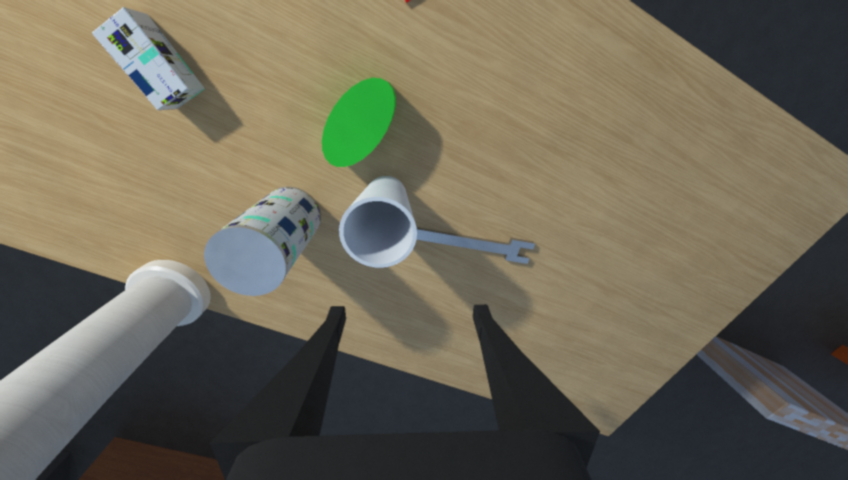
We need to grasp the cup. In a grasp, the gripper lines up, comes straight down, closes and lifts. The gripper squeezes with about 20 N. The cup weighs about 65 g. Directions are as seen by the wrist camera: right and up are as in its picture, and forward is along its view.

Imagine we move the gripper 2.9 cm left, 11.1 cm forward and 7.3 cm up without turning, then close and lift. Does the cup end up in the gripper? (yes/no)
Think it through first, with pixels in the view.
Open fingertips: (343, 205) and (423, 205)
Their height above the table: 8.3 cm
Way in: clear.
The fingers overlap it by 2.9 cm from their tips.
Width at the pads: 6.1 cm
Once gripped, the pads press on it about 10° from head-on.
Weight: about 65 g
Center of mass: (383, 211), 1.6 cm horizontally from the middle of where it's gripped
The pads can hold that.
Answer: yes

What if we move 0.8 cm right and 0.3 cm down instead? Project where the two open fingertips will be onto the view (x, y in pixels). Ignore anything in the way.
(359, 318) and (486, 316)

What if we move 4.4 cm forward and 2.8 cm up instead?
(361, 259) and (463, 258)

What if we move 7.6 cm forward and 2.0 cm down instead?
(368, 316) and (458, 314)

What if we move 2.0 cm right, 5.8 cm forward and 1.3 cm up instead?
(390, 278) and (486, 277)

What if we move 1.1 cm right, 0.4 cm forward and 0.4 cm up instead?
(366, 305) and (490, 303)

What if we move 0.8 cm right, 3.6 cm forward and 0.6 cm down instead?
(370, 310) and (476, 308)

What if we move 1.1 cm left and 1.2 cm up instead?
(326, 292) and (453, 291)

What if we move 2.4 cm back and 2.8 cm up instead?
(334, 267) and (479, 266)
